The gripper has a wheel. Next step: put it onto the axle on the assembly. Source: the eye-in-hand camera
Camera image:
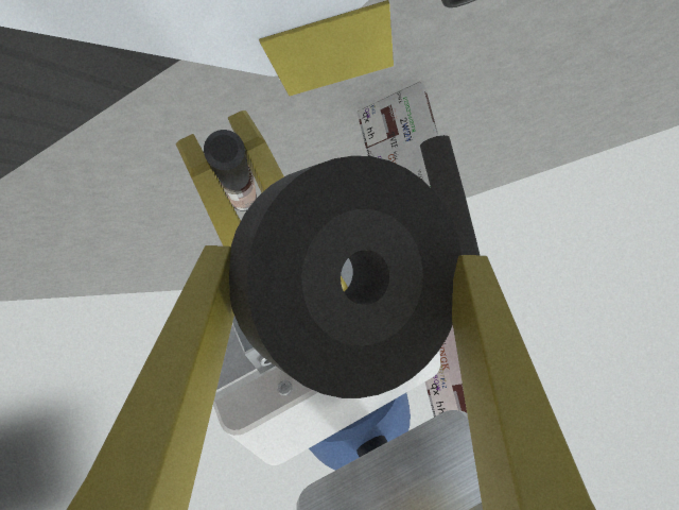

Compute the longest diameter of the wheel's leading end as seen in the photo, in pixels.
211
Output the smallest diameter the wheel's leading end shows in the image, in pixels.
192
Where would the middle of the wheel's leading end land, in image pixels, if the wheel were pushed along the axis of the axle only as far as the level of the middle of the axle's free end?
[324, 270]
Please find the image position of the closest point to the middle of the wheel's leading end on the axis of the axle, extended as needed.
[219, 137]
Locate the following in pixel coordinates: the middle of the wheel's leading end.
[331, 272]
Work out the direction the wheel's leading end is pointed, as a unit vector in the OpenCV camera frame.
[-0.42, -0.03, 0.91]
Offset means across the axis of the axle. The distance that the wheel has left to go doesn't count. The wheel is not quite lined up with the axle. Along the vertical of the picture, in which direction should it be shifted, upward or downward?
Upward
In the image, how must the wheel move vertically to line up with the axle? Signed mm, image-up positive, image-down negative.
+24.4 mm
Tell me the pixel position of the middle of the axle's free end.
[223, 148]
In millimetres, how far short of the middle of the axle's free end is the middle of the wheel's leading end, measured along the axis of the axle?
Unclear from nearly end-on: probably 2 to 14 mm. A look from the side would help.
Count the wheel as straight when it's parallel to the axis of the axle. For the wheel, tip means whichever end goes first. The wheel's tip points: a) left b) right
a
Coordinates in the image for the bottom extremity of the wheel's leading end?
[330, 377]
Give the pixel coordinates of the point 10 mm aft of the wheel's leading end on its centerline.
[355, 276]
